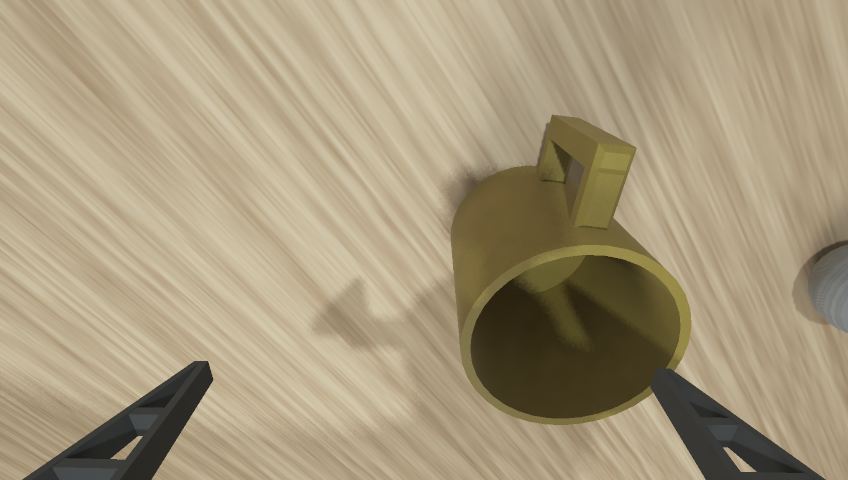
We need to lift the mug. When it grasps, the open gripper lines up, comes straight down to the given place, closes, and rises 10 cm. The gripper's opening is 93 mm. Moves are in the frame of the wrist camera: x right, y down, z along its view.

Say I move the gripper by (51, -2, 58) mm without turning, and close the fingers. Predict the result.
It's held firmly, and lifts cleanly.

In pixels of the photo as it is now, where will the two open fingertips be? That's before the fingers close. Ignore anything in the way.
(439, 312) and (706, 315)
